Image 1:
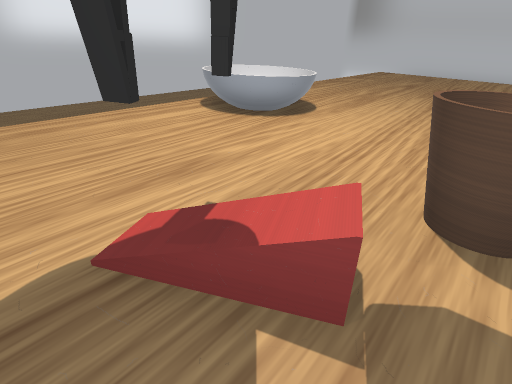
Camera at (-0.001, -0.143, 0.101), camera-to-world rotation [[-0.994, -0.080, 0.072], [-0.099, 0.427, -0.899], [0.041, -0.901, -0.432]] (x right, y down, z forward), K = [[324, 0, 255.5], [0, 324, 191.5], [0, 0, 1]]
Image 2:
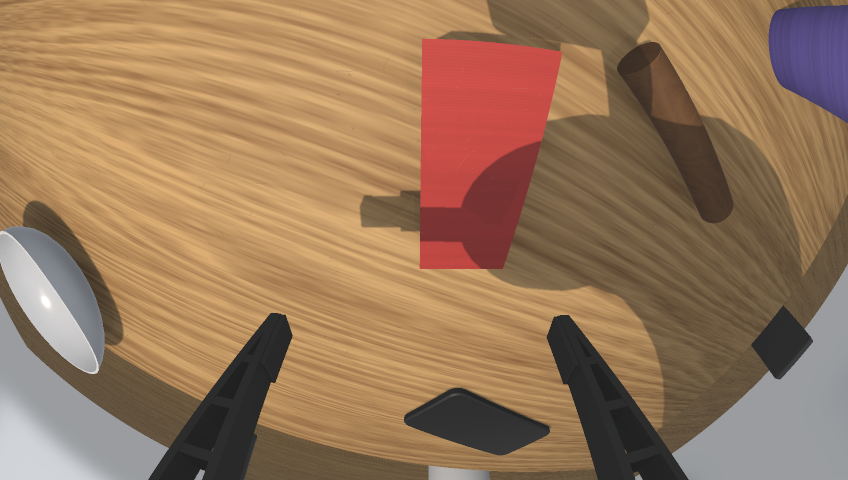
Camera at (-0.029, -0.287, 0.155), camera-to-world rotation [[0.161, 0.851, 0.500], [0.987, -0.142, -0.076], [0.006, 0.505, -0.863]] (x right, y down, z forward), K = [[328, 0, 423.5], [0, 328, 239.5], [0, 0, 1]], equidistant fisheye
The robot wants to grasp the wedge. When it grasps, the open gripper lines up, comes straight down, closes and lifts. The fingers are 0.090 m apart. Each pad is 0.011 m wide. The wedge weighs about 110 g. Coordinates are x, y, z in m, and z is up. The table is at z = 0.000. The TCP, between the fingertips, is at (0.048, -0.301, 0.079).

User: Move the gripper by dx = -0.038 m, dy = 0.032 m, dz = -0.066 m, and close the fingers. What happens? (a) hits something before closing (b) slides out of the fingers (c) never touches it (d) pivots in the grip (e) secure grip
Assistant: e

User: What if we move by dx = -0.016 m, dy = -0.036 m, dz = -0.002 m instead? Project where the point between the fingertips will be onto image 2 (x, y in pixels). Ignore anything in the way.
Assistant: (302, 300)

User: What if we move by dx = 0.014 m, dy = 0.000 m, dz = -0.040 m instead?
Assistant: (425, 286)
